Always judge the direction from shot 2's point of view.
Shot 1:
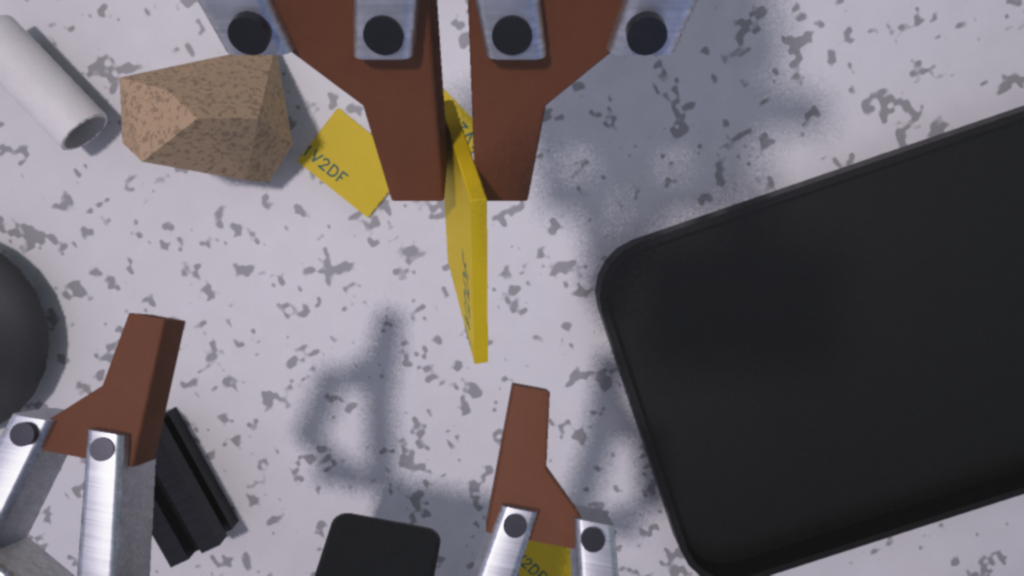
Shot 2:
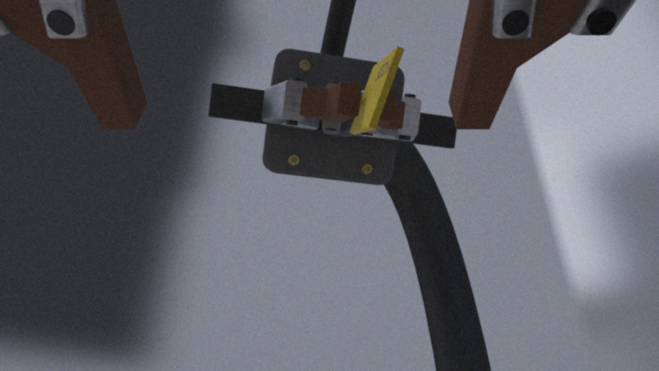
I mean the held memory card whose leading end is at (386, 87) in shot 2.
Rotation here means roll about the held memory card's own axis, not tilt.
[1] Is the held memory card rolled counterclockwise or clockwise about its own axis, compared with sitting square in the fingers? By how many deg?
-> Clockwise, 13°
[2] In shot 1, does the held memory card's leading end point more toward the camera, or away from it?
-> Away
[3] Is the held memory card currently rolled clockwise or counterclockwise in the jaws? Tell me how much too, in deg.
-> Clockwise, 13°
